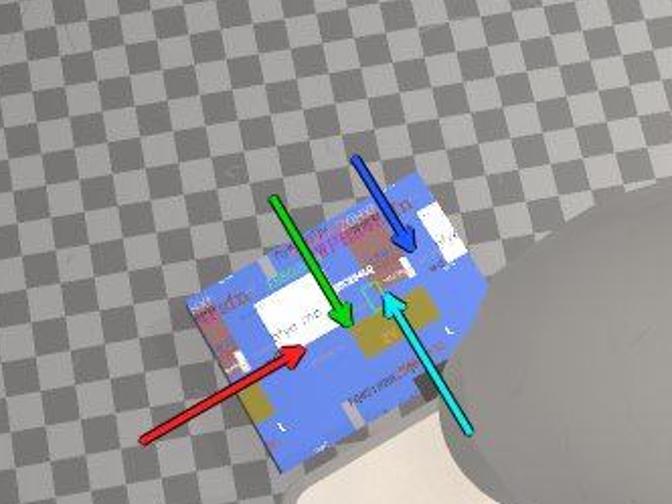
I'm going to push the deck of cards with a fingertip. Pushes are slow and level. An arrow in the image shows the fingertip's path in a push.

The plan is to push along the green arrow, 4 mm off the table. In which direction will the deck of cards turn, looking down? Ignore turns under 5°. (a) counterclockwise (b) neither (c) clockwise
b

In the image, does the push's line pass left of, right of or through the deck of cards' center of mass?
Through it

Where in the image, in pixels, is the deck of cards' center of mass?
[349, 321]

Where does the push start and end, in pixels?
From [273, 198] to [347, 323]
